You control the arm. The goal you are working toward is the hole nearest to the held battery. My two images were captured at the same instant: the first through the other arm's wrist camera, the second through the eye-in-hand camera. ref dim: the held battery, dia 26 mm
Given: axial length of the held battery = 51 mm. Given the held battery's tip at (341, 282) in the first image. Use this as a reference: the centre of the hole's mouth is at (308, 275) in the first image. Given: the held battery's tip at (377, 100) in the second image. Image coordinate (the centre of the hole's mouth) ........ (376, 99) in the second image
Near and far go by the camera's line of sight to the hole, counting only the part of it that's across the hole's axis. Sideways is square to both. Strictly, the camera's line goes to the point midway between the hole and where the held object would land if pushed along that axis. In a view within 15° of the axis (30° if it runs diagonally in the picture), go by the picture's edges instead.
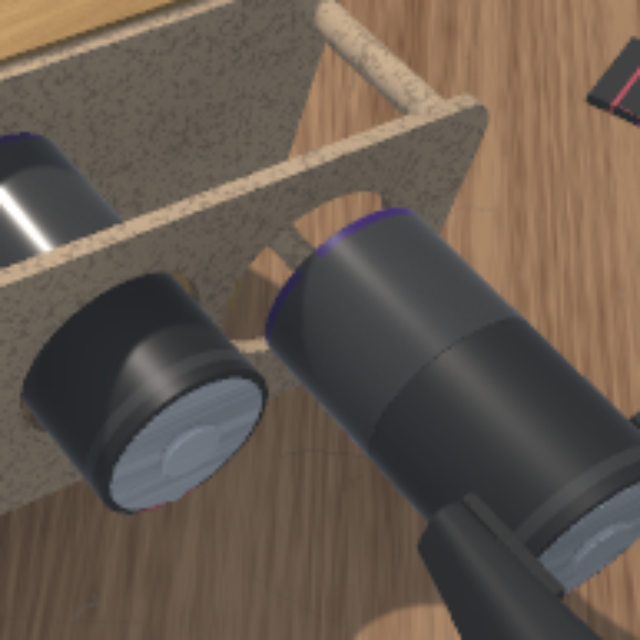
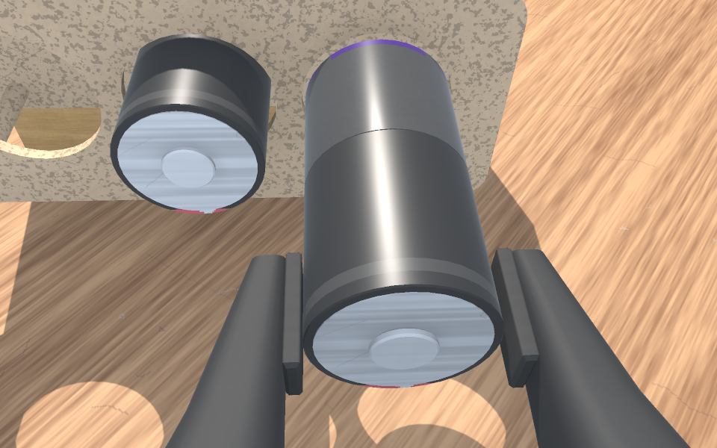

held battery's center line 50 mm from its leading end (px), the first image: (595, 544)
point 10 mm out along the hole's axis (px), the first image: (352, 321)
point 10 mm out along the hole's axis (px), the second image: (380, 133)
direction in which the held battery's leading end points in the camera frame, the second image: [-0.05, -0.76, 0.65]
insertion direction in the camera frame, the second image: [-0.05, -0.76, 0.65]
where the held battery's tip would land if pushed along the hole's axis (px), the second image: (374, 79)
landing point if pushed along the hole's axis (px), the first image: (313, 252)
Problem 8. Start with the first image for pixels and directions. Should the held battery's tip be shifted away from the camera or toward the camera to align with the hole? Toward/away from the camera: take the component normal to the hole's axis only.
away
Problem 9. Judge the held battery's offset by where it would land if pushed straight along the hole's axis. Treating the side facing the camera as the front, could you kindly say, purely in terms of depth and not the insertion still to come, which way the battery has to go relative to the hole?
Toward the back
